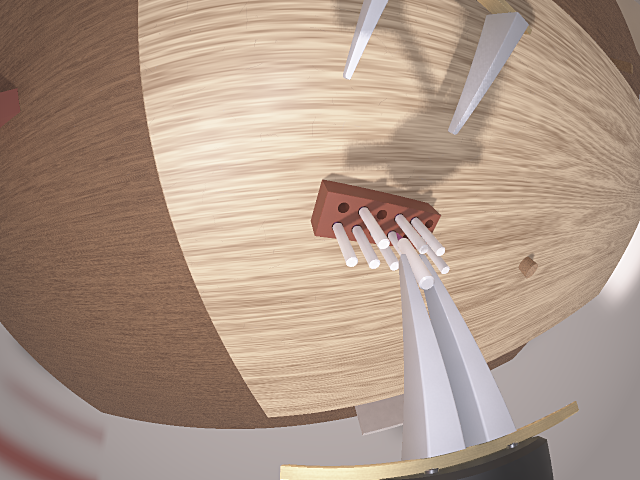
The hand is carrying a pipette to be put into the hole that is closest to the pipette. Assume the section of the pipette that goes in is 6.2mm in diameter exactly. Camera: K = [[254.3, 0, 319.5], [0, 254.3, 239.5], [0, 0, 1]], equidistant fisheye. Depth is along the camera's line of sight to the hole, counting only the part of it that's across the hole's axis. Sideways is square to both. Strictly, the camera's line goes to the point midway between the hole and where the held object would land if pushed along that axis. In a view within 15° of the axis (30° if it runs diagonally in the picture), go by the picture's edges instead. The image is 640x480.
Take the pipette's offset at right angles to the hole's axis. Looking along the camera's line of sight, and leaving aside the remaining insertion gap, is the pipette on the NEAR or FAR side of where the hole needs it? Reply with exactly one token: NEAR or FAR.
NEAR
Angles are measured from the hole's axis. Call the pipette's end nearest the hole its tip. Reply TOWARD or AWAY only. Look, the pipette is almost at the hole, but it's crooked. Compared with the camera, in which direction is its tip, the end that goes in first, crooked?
AWAY
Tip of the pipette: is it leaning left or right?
Right.
